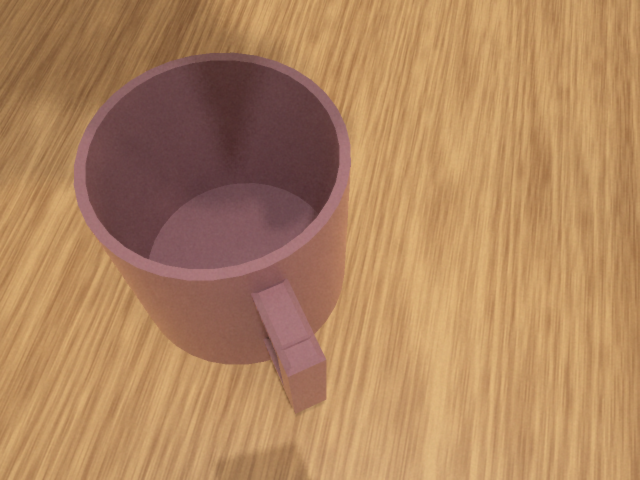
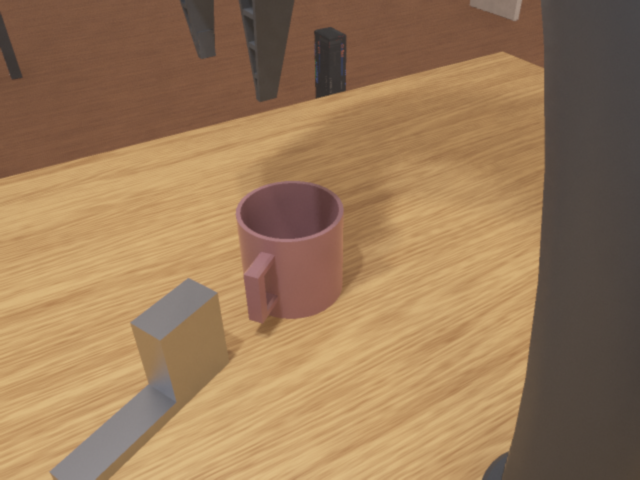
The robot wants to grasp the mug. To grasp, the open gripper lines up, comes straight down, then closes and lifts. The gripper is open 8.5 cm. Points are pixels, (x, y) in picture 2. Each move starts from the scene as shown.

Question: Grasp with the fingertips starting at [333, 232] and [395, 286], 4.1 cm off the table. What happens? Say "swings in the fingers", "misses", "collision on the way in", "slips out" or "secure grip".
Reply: collision on the way in

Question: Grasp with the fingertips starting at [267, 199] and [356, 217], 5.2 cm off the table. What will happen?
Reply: It slips out as the fingers close.

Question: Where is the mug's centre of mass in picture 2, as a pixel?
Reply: [289, 259]
